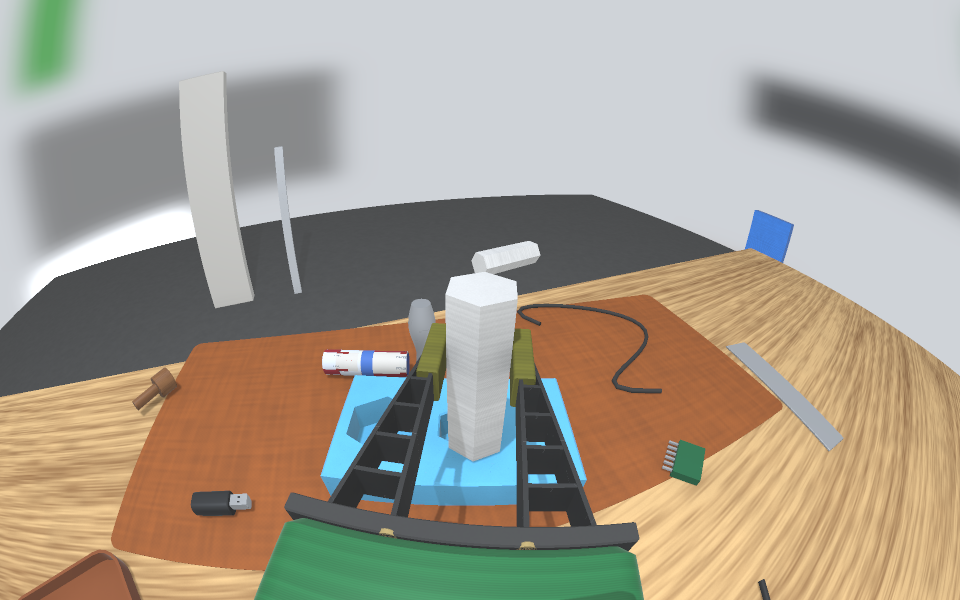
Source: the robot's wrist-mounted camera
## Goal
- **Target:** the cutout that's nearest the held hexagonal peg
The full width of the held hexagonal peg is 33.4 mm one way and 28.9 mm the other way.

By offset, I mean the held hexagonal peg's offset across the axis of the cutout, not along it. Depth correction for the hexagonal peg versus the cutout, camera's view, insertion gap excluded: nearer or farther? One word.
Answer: farther
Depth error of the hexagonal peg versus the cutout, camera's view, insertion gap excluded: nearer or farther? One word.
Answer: nearer
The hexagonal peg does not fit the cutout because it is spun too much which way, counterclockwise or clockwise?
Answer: clockwise
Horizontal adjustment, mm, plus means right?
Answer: -7 mm
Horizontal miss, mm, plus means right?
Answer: 7 mm
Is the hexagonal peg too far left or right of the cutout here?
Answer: right
